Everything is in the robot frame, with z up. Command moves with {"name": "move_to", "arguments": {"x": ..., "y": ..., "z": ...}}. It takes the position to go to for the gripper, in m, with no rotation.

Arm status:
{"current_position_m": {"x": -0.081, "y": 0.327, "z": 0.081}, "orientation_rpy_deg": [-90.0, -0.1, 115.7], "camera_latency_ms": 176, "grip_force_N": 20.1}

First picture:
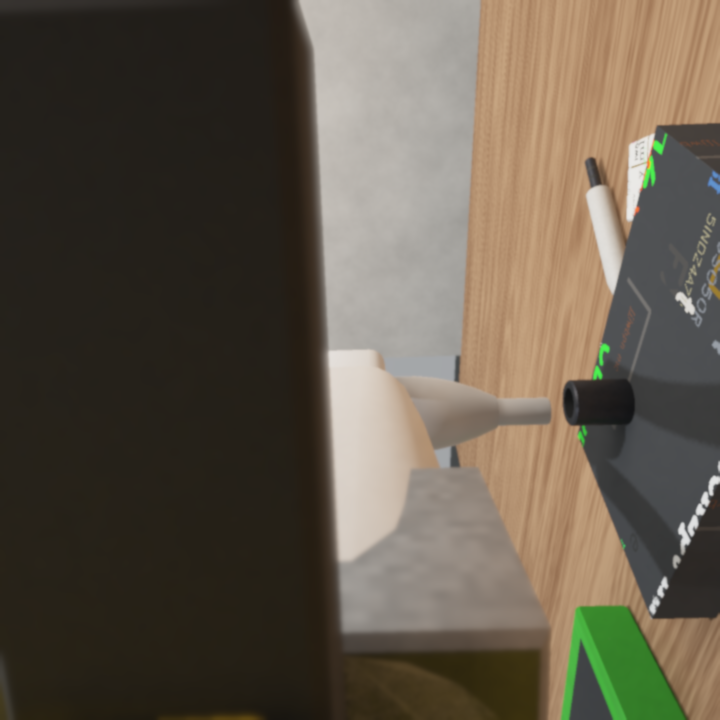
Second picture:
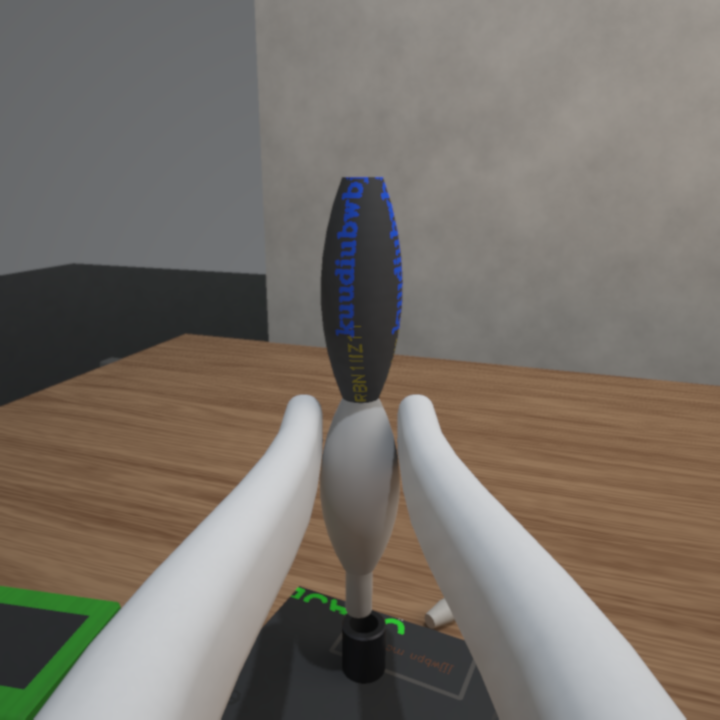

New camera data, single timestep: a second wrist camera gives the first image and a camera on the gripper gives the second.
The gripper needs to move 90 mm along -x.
{"name": "move_to", "arguments": {"x": -0.171, "y": 0.327, "z": 0.081}}
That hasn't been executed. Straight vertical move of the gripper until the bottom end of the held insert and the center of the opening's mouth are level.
{"name": "move_to", "arguments": {"x": -0.081, "y": 0.327, "z": 0.075}}
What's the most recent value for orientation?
[-90.0, -0.1, 115.7]
